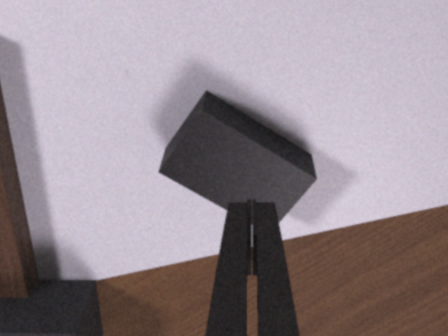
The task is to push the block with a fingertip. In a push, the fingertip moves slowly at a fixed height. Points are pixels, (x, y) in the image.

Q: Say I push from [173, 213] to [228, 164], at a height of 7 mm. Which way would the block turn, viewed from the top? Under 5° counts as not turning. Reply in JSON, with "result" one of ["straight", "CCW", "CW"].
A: {"result": "straight"}
